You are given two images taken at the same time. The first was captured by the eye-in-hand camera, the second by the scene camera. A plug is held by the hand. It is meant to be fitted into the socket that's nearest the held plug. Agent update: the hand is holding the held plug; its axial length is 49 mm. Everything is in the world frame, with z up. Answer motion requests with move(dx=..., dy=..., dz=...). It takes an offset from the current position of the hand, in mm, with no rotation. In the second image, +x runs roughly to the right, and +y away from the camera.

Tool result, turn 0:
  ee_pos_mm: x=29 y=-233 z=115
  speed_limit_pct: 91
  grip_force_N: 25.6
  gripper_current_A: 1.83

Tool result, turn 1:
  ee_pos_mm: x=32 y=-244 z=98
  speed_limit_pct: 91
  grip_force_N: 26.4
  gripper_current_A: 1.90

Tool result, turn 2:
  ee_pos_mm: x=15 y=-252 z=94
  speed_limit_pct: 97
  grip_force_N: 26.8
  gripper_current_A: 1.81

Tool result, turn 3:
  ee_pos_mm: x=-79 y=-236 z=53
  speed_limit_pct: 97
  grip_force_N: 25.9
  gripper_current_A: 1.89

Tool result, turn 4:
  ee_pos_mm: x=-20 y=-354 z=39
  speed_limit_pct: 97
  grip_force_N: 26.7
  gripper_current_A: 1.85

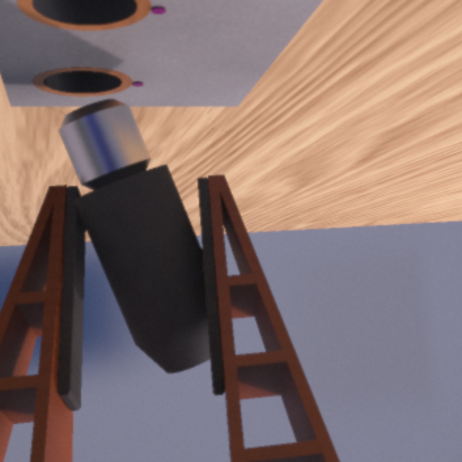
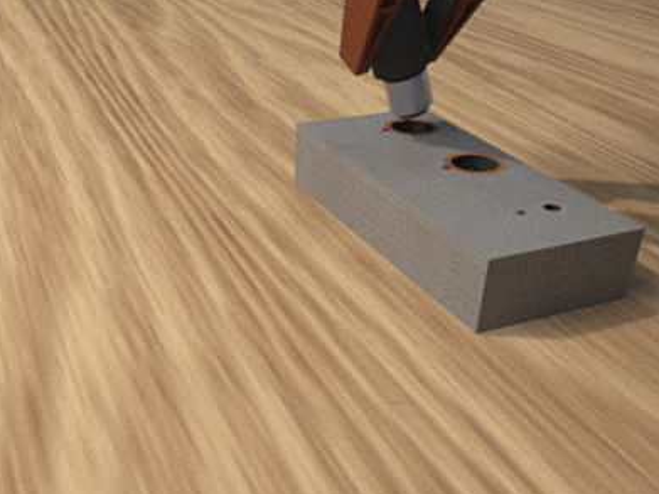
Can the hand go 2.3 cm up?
move(dx=0, dy=0, dz=23)
